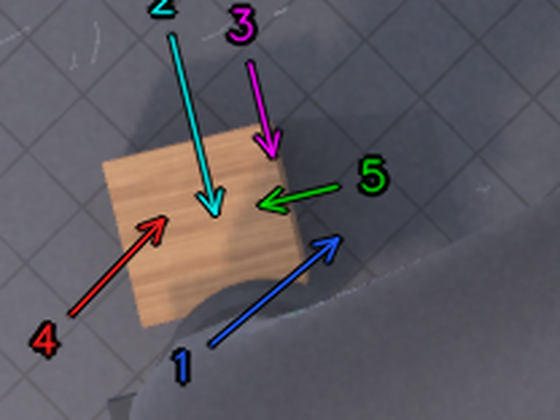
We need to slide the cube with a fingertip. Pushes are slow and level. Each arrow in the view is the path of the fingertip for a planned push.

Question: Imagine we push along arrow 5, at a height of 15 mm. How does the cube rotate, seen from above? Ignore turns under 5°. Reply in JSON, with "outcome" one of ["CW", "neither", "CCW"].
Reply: {"outcome": "neither"}
